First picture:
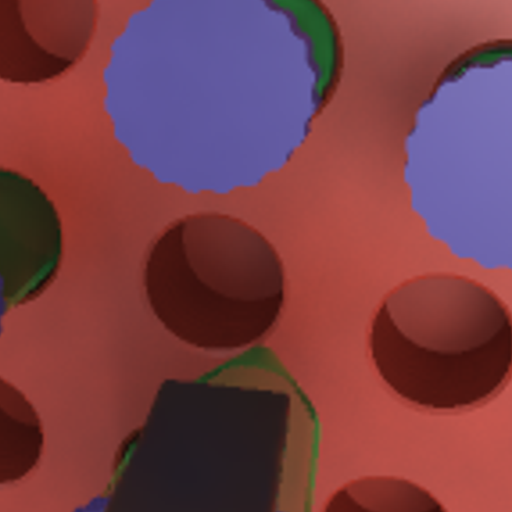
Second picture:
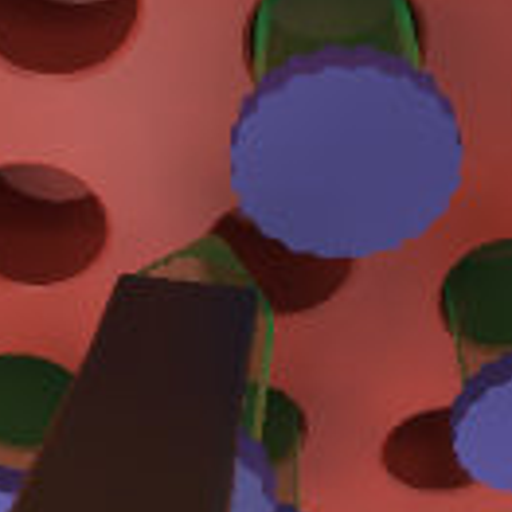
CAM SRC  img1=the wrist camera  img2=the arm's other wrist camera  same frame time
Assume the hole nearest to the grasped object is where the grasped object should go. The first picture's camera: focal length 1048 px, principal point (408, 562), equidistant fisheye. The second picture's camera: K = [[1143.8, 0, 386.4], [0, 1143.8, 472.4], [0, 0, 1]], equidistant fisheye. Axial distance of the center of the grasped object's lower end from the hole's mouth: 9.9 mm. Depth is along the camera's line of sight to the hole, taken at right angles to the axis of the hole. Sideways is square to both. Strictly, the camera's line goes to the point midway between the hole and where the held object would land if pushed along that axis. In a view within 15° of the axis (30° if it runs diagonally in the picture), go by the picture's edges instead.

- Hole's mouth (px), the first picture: (211, 286)
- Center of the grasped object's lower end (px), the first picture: (261, 360)
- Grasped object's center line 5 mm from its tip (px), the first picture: (257, 373)
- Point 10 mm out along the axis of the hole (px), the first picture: (199, 305)
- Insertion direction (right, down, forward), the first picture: [0.08, -0.57, 0.82]
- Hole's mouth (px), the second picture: (278, 262)
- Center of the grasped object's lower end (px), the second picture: (211, 250)
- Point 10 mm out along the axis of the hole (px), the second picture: (279, 296)
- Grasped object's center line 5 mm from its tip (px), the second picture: (207, 265)
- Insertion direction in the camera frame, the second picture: [-0.08, -0.75, 0.65]
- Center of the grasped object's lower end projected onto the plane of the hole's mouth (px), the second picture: (213, 217)
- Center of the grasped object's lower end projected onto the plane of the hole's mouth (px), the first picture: (270, 340)
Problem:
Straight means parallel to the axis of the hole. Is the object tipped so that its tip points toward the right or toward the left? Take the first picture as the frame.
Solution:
Its tip points toward the left.
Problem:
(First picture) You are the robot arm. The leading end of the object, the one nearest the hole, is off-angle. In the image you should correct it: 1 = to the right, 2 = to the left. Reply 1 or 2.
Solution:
1
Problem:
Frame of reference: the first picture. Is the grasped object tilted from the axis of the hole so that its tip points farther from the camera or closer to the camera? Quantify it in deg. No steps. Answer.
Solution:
3.5 deg closer
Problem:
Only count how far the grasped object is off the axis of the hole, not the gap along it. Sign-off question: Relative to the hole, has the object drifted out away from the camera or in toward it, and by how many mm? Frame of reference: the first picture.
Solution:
Out away from the camera, 4 mm
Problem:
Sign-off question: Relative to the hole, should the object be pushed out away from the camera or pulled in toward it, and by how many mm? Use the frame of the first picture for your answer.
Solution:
In toward the camera, 4 mm
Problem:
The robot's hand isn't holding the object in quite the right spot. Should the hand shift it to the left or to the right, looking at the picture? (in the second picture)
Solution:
It should shift it to the right.
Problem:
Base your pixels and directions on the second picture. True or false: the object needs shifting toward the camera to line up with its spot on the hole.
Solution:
False
